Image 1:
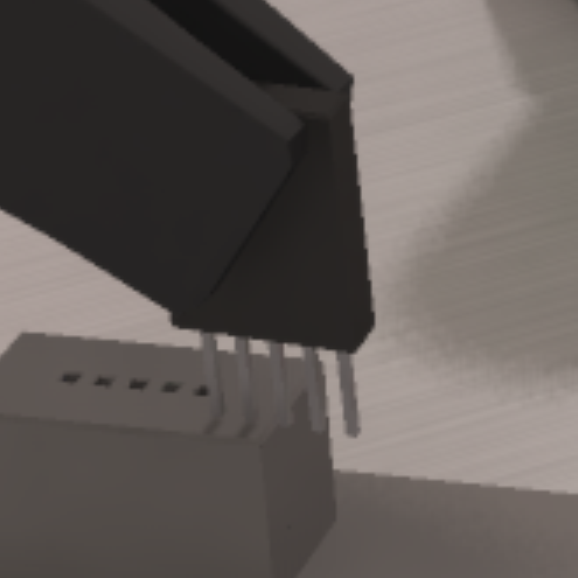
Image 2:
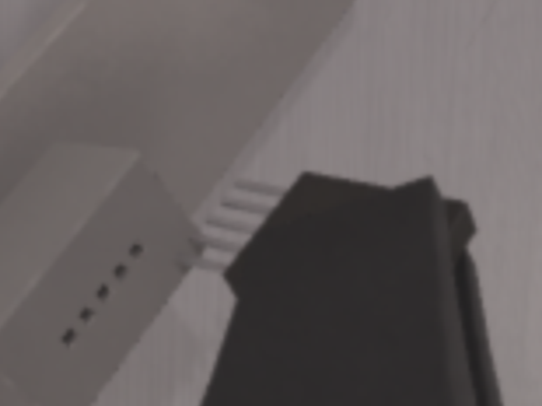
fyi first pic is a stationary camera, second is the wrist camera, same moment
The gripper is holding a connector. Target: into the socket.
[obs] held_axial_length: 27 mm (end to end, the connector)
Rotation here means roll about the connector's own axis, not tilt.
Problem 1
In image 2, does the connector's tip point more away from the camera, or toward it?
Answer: Away
